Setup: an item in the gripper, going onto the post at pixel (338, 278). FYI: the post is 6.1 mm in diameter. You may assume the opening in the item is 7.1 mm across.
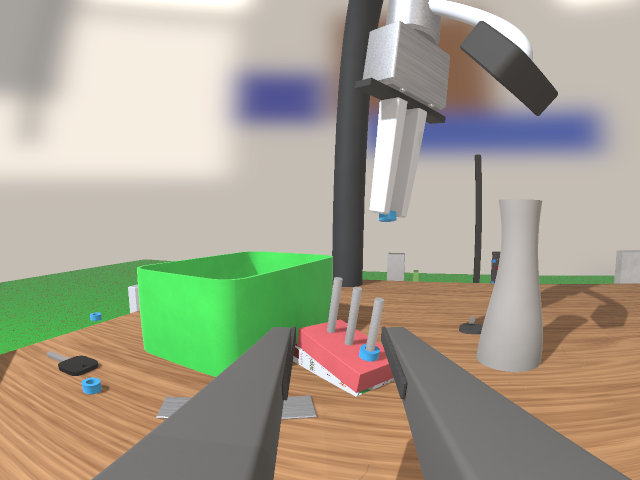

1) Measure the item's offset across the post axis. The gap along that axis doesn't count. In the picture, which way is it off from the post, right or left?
right

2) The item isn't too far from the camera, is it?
Yes, it is.

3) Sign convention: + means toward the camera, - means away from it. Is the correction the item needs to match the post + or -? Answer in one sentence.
The correction is +.

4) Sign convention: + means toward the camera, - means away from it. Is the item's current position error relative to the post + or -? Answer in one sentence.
The error is -.

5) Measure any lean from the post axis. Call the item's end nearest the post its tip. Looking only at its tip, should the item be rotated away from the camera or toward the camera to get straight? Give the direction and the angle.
Away from the camera, 19°

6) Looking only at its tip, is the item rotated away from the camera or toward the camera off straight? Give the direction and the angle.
Toward the camera, 19°

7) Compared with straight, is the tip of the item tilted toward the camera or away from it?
The tip is tilted 19° toward the camera.

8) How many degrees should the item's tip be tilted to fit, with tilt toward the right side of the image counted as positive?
-11°
